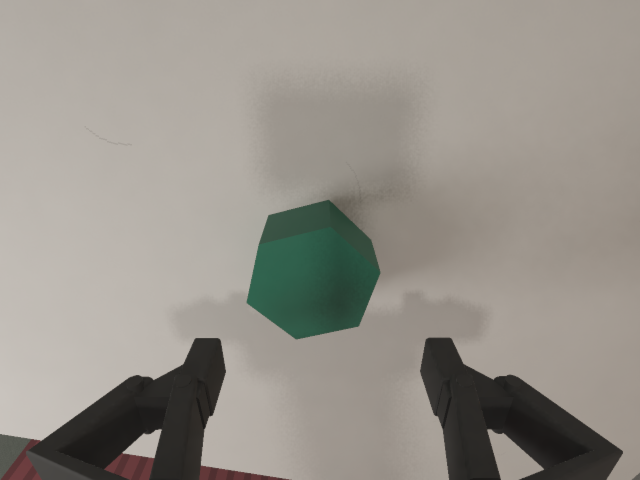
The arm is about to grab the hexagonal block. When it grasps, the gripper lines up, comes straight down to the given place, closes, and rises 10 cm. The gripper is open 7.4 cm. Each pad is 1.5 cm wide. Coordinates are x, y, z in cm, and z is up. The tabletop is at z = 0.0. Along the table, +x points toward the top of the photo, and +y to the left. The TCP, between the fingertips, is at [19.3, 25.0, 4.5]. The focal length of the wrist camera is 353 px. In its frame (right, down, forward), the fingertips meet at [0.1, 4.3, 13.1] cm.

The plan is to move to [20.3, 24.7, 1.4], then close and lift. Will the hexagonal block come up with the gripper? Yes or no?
Yes
